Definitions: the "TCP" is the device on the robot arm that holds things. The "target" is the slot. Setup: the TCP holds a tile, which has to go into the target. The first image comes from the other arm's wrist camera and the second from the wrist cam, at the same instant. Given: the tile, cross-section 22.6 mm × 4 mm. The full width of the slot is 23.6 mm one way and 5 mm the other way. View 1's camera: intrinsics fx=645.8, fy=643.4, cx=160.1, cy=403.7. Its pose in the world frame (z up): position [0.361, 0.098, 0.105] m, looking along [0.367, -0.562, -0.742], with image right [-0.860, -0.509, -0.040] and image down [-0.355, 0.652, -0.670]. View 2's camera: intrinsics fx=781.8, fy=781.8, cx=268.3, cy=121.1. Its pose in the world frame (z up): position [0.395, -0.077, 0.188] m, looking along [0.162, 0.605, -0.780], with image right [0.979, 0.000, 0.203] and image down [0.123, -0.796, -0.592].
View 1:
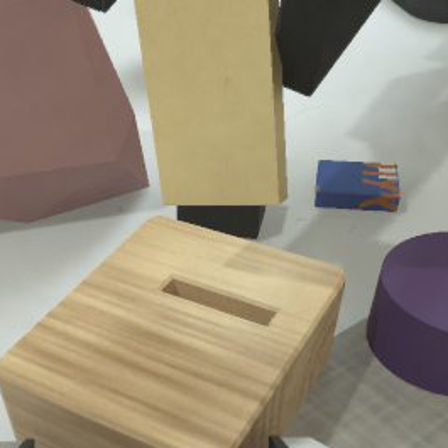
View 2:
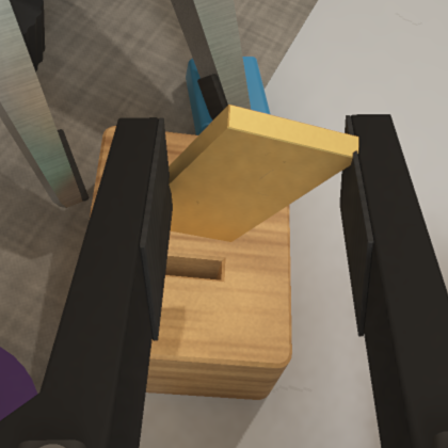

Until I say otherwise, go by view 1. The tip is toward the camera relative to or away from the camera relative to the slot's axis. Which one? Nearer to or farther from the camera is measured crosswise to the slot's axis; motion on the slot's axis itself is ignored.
away
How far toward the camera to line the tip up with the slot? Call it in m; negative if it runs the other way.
0.0010
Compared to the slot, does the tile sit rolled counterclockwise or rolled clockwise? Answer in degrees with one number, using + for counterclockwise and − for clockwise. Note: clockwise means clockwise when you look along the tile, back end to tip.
1.3
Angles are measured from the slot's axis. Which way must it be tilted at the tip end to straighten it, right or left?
left
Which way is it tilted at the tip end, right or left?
right
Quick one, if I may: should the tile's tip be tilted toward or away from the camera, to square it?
Away
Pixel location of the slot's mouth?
(217,298)
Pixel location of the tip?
(223,202)
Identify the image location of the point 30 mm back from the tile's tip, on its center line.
(204,6)
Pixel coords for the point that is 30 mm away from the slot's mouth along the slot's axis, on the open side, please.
(222,156)
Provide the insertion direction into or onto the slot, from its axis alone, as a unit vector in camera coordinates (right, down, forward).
[0.04, 0.67, 0.74]
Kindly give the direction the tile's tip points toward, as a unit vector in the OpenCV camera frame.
[0.15, 0.85, 0.51]
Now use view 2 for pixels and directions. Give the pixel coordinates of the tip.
(181,224)
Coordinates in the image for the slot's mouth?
(171,264)
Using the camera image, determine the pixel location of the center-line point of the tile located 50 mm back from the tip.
(289,137)
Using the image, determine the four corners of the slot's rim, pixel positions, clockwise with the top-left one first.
(121,249), (222,259), (221,278), (118,269)
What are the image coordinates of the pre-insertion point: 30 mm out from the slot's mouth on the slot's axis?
(187,197)
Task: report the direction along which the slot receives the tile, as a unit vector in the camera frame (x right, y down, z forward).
[-0.20, 0.59, 0.78]
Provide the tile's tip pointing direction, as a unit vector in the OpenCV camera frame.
[-0.43, 0.38, 0.82]
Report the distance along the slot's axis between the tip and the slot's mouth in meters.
0.0209 m
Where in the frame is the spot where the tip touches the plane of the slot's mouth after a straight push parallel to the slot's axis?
(171,268)
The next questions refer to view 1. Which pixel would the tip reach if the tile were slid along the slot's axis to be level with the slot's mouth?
(219,295)
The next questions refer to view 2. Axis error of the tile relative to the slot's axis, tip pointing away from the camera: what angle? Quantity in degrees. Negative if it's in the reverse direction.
9.5
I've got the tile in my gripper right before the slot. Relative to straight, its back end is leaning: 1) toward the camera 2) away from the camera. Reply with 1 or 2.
1
